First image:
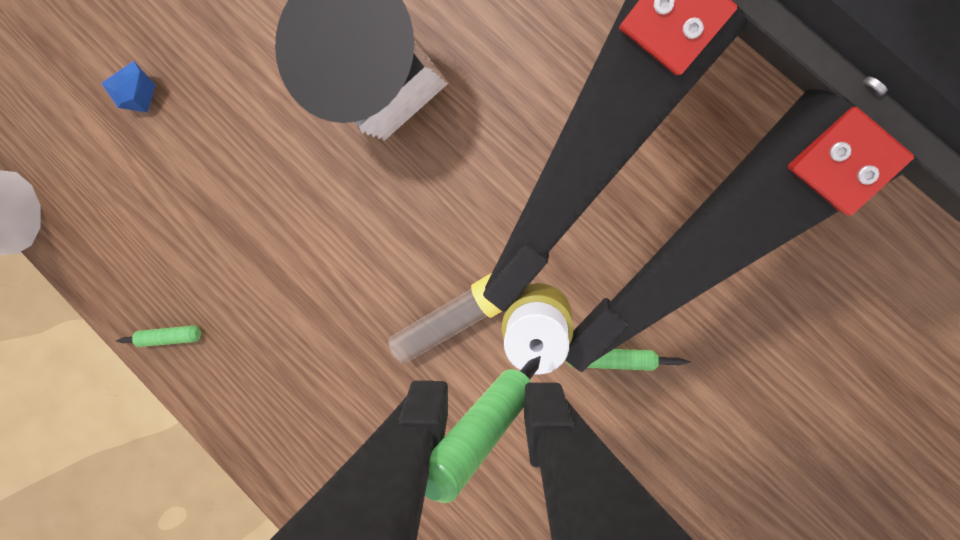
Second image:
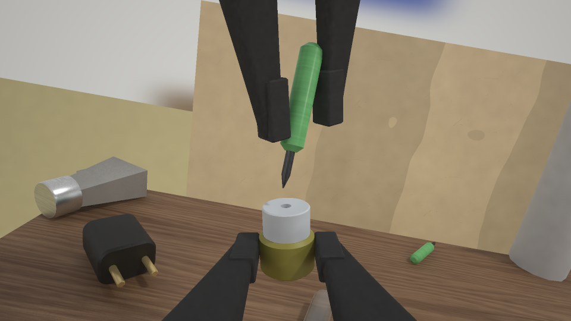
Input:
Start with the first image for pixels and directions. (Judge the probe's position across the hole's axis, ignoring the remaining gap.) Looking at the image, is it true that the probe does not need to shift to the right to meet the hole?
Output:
Yes

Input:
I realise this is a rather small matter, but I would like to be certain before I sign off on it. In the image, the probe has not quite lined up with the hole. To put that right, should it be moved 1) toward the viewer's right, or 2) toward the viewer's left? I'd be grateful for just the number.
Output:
2

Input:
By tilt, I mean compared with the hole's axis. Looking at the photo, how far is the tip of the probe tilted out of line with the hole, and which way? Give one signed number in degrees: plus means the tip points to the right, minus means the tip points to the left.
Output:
20°

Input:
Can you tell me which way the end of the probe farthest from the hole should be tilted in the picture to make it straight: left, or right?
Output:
Right

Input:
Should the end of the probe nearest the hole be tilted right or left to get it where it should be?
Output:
left

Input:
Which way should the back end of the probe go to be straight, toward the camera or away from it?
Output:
Toward the camera, by 5°.

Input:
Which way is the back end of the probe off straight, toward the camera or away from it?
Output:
Away from the camera, by 5°.

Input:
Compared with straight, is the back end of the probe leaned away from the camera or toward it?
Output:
Away from the camera
